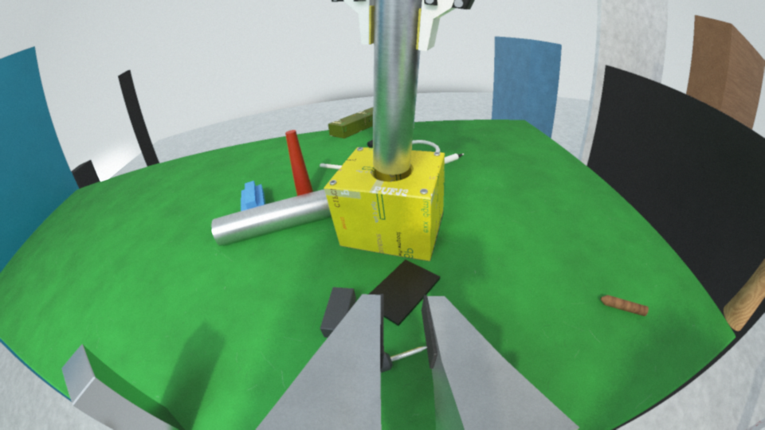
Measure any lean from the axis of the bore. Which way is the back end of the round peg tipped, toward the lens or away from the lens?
Toward the lens

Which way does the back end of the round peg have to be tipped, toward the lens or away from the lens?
Away from the lens

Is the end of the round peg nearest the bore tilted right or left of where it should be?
left
